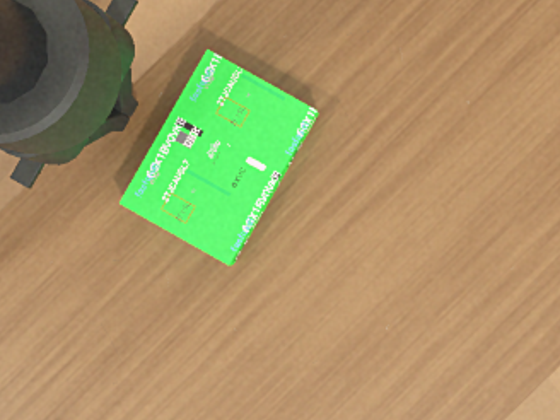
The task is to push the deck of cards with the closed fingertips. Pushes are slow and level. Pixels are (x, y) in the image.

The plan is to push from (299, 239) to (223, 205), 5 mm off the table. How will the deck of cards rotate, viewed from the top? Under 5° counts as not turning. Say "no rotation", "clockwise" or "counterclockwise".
clockwise
